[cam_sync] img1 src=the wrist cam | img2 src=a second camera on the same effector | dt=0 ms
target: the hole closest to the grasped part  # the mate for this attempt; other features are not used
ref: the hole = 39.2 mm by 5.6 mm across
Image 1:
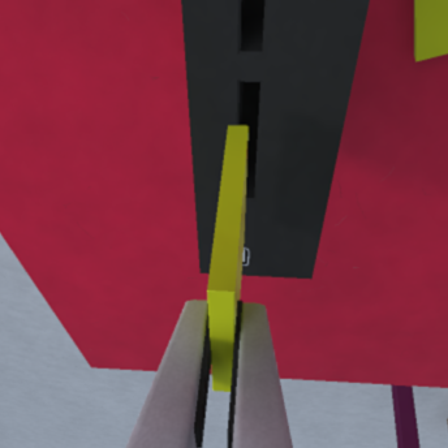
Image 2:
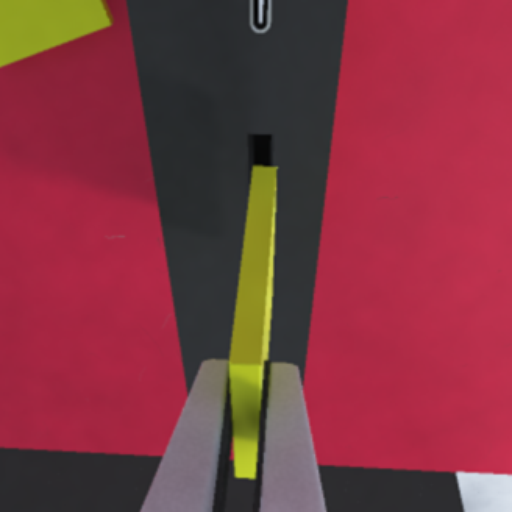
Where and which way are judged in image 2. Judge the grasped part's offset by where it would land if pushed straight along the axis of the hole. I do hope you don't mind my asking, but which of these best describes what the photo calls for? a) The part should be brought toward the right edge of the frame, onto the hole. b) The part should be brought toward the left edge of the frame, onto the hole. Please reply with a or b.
b
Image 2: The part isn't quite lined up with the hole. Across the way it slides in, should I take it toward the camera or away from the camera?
away
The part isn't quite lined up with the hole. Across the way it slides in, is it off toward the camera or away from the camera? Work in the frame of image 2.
toward
